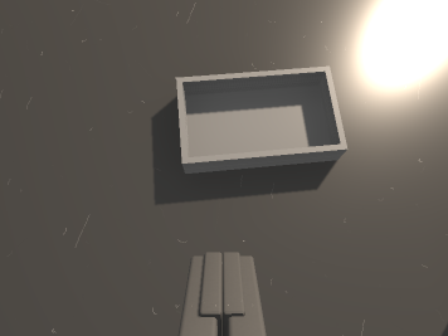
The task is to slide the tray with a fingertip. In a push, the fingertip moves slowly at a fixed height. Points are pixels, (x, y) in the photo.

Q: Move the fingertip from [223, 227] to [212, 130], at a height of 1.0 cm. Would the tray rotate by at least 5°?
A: Yes.
